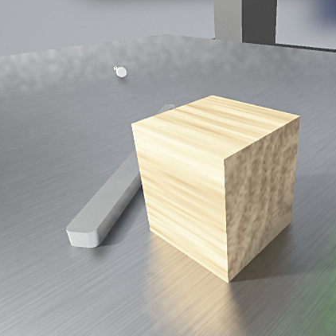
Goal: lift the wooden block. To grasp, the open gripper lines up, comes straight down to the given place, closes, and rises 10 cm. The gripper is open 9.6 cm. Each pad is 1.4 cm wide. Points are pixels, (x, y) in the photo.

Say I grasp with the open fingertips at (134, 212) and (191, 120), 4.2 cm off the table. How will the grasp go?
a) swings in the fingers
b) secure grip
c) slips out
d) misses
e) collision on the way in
c
